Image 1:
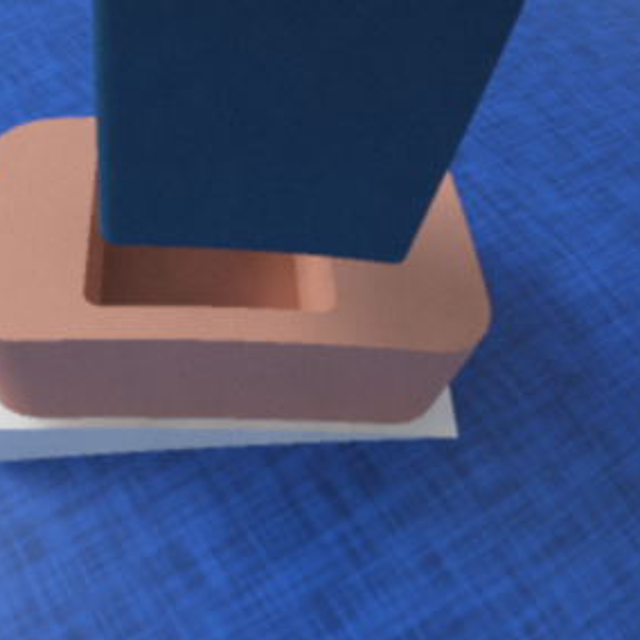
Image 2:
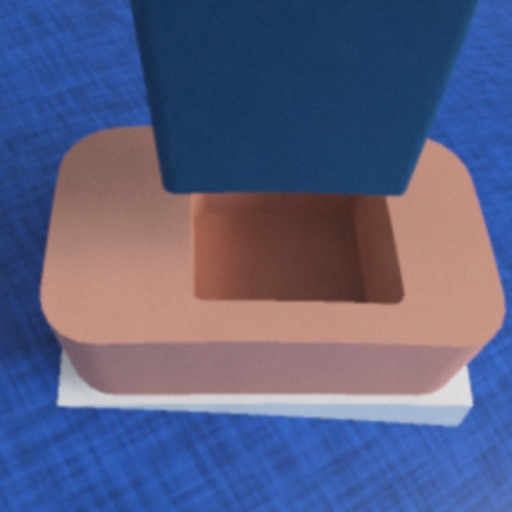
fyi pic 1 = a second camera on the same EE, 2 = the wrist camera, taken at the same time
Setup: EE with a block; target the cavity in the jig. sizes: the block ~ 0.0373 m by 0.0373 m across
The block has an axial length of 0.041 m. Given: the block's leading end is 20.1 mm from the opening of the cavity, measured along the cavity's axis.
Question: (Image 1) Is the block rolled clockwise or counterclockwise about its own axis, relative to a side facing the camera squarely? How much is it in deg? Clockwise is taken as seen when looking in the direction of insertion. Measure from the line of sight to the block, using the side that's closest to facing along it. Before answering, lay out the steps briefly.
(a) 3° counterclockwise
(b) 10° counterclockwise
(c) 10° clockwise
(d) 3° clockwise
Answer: Across its leading end, its midline runs from x=107, y=148 to x=382, y=169
Square to the camera, that would run from x=111, y=134 to x=385, y=184
So it's rolled about 10° counterclockwise
=> b
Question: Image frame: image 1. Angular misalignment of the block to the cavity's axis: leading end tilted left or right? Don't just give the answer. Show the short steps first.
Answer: Leading end at x=249, y=154
20 mm back along its center line: x=271, y=29
If it were straight, that would be at x=266, y=31
The difference has a component of 5.0 px right
At about 8.89 px/mm, that's 5.0 / 8.89 = 0.6 mm
Its tail end leans asin(0.6 / 20) = 2° that way, so its leading end points left
=> Left
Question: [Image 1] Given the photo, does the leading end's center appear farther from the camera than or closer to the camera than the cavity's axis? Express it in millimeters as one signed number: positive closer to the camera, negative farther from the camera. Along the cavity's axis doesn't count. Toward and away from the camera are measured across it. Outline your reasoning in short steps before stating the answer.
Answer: Image 1: leading end at x=249, y=154, cavity at x=208, y=215
Image 2: leading end at x=278, y=108, cavity at x=293, y=214
Let g be the gap along the axis, d the offset away from image 1's camera, and s the offset to the right in image 1
s ≈ 4.8 mm
In image 1 it looks 9.1 mm out along the axis: 0.7 g + 0.72 d - 0.02 s = 9.1
In image 2 it looks 17.5 mm out along the axis: 0.63 g - 0.77 d - 0.08 s = 17.5
Solving: g = 20.1 mm, d = -6.8 mm
=> 6.8
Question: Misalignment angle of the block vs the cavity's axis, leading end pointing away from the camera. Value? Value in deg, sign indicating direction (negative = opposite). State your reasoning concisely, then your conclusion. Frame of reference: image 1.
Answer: Leading end at x=249, y=154
20 mm back along its center line: x=271, y=29
If it were straight, that would be at x=266, y=31
The difference has a component of 2.9 px farther from the camera
At about 4.03 px/mm, that's 2.9 / 4.03 = 0.7 mm
Its tail end leans asin(0.7 / 20) = 2° that way, so its leading end points closer to the camera
=> -2
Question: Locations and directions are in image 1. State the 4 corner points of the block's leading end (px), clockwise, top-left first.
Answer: x=115, y=76, x=359, y=95, x=409, y=267, x=98, y=246
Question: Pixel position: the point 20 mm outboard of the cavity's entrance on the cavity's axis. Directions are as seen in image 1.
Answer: x=217, y=121
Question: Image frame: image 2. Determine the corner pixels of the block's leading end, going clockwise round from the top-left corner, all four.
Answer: x=168, y=46, x=369, y=49, x=409, y=198, x=161, y=196
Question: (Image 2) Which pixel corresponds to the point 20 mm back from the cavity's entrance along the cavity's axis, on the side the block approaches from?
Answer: x=307, y=139
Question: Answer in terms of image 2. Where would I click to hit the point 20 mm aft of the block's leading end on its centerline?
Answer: x=285, y=13
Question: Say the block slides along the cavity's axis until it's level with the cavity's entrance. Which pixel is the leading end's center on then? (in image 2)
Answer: x=269, y=185
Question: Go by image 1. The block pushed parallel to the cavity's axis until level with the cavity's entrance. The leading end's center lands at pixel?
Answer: x=235, y=249
